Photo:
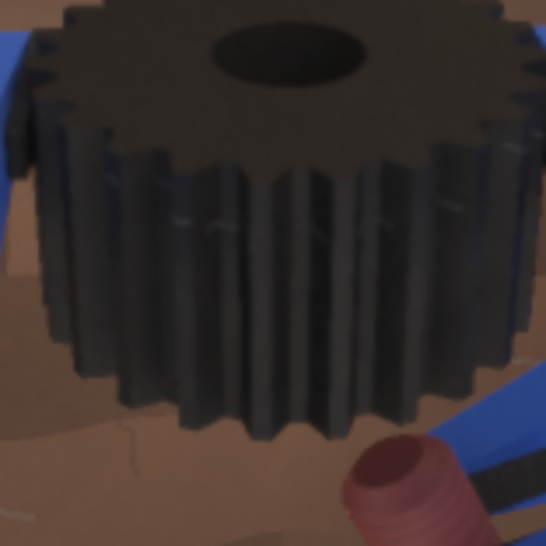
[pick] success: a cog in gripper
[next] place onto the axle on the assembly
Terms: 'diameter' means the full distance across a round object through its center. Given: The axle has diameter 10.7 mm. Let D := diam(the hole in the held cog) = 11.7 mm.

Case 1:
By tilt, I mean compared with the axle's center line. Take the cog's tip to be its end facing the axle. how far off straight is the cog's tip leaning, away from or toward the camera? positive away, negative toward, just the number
+8°
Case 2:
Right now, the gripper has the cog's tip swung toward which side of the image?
Left
